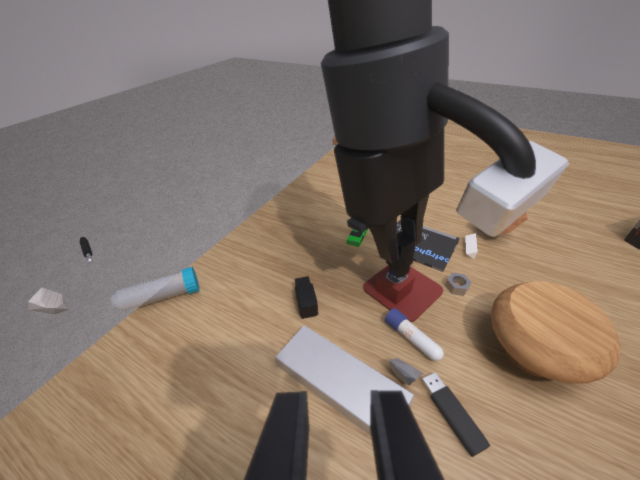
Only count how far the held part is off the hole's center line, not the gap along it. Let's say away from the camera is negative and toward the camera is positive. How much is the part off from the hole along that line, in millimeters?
+4.5 mm
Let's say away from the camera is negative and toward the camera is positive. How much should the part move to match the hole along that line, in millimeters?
-4.5 mm
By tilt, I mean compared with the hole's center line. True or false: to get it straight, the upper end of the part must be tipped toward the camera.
True
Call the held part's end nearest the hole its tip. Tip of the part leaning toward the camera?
Yes
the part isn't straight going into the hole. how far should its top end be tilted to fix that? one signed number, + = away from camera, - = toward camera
-4°
